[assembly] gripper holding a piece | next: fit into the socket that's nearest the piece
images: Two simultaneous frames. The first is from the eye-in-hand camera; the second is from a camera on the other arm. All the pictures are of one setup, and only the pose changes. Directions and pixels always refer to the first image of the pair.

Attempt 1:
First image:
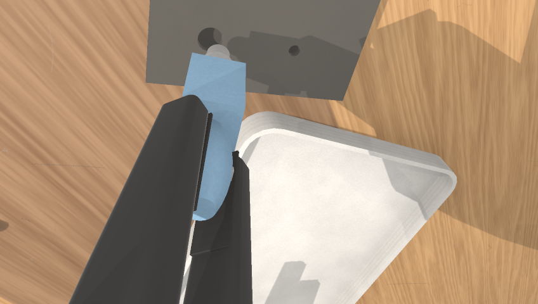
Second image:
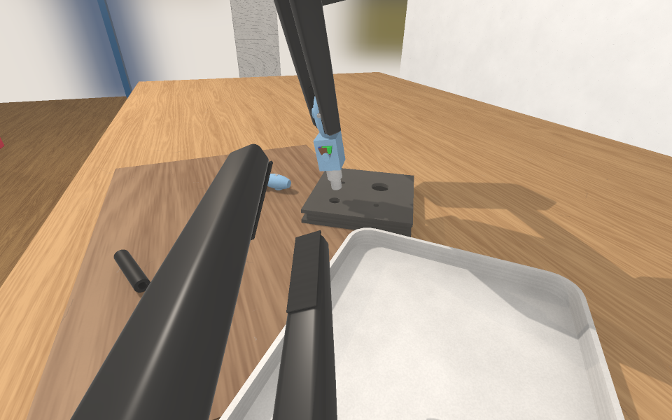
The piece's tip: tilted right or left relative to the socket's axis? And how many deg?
Right, 10°
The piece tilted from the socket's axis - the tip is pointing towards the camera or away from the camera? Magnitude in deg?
0°
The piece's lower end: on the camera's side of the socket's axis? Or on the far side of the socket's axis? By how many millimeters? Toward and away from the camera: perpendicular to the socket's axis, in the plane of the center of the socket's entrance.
Far side, 1 mm
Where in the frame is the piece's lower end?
(218, 54)
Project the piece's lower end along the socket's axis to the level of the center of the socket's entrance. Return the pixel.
(214, 41)

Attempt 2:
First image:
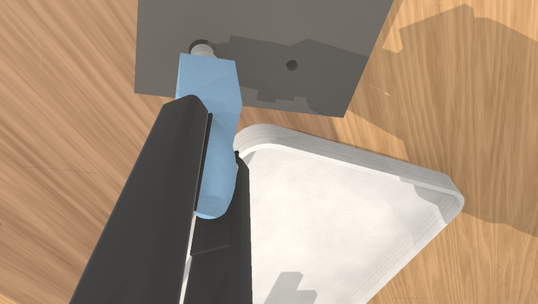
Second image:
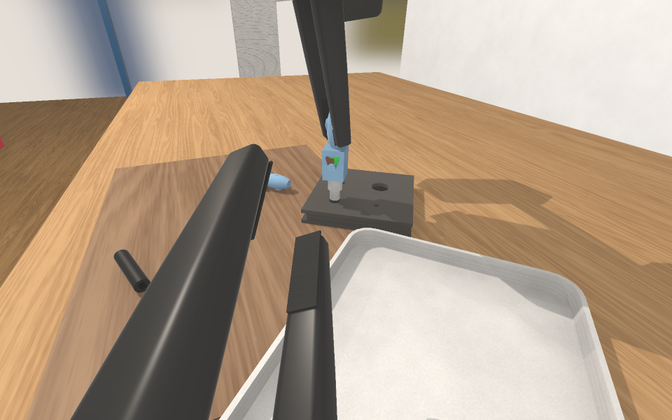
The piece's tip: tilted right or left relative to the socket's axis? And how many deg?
0°
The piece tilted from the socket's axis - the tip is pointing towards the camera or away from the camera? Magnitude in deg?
0°
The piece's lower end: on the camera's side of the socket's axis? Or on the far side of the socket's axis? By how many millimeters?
0 mm
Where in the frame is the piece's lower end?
(202, 54)
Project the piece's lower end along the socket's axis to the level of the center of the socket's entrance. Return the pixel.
(202, 51)

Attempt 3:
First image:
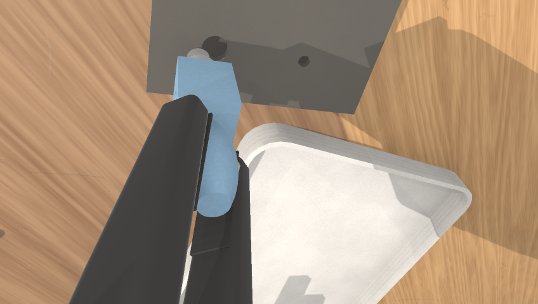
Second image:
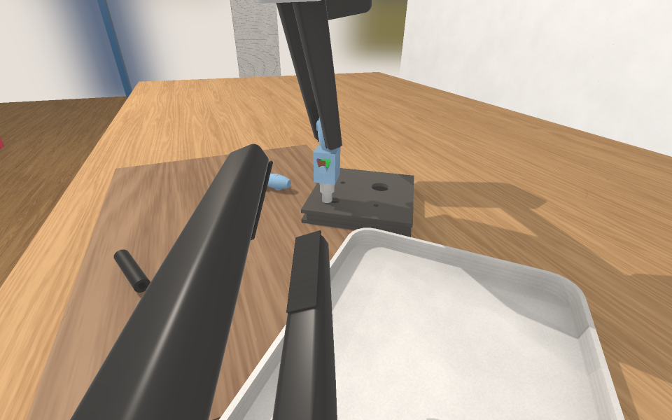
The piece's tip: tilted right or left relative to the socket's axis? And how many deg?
0°
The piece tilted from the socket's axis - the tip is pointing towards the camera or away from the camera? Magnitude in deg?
0°
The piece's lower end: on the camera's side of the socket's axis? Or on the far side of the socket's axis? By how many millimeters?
Far side, 2 mm
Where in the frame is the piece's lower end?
(198, 58)
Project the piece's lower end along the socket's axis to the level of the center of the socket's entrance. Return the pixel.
(198, 57)

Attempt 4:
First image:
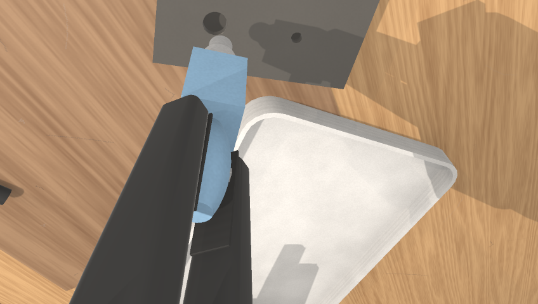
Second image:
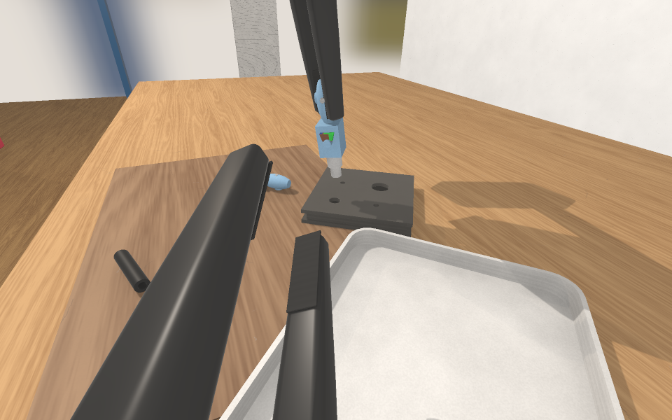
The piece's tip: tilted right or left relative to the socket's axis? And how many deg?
Right, 8°
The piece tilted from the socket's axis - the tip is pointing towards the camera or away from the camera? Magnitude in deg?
Towards, 3°
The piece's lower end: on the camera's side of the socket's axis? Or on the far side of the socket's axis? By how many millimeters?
Camera's side, 1 mm
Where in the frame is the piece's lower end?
(220, 45)
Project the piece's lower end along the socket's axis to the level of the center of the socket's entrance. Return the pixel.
(217, 20)

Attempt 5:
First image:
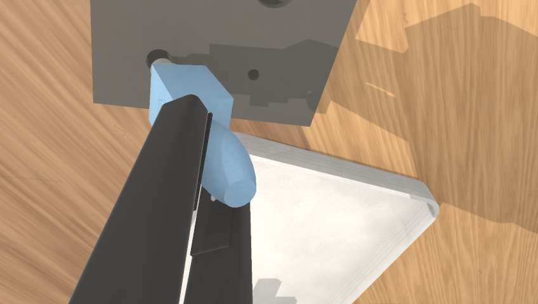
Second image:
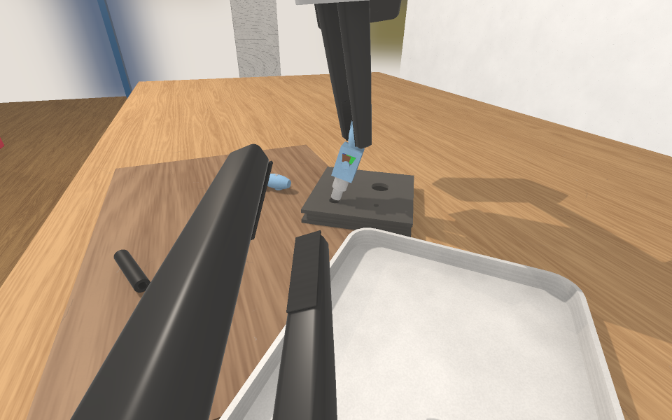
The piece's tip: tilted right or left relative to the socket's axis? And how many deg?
Left, 15°
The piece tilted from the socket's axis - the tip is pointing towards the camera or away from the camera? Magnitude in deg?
Away, 9°
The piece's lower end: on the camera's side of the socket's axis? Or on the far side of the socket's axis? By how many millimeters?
Far side, 1 mm
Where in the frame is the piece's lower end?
(162, 69)
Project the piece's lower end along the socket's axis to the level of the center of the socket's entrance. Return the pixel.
(162, 65)

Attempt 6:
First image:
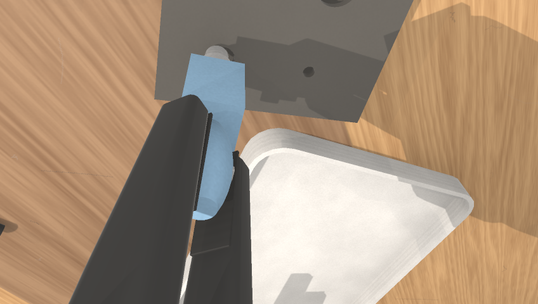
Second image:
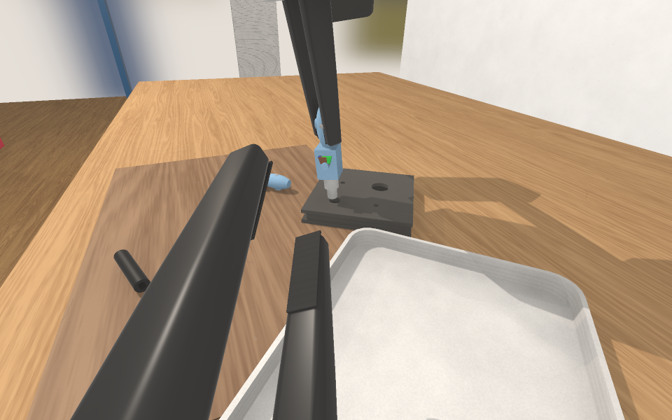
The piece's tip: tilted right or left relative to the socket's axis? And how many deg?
Right, 6°
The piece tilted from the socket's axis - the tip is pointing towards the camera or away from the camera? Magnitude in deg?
Away, 1°
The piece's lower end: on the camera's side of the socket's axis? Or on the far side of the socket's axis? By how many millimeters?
Camera's side, 2 mm
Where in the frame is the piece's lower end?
(216, 55)
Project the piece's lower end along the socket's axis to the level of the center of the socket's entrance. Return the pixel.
(216, 53)
